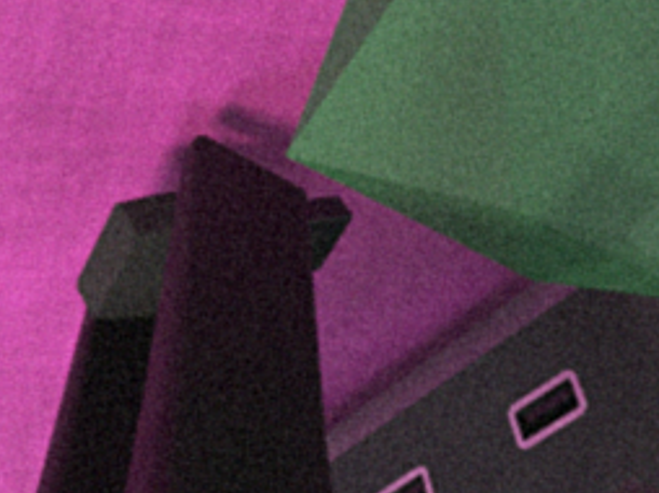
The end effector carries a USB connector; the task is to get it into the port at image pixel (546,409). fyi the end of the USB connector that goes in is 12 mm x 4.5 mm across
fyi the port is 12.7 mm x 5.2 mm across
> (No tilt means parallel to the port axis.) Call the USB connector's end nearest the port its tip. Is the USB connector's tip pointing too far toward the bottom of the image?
No
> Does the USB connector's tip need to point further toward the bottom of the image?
Yes
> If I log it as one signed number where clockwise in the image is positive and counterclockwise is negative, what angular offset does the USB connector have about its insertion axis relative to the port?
-11°
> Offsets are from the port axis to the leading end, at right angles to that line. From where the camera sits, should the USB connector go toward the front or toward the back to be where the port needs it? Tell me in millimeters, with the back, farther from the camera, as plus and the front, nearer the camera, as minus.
-10.7 mm
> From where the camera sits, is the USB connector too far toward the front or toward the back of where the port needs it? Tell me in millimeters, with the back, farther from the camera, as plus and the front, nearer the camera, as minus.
+10.7 mm
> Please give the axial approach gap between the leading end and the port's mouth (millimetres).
42.8 mm
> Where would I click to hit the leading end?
[329, 233]
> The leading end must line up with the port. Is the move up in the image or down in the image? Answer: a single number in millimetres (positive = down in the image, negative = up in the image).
17.3
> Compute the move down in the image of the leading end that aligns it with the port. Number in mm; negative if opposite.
17.3
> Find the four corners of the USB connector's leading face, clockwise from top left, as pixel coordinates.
[339, 194], [355, 216], [319, 272], [304, 249]
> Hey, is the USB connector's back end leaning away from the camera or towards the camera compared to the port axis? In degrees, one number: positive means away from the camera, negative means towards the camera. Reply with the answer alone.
-6
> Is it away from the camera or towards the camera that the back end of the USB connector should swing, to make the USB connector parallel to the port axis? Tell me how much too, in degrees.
away, 6°
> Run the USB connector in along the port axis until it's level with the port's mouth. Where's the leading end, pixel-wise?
[519, 291]
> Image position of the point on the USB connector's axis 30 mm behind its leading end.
[164, 253]
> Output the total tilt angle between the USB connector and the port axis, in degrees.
19°
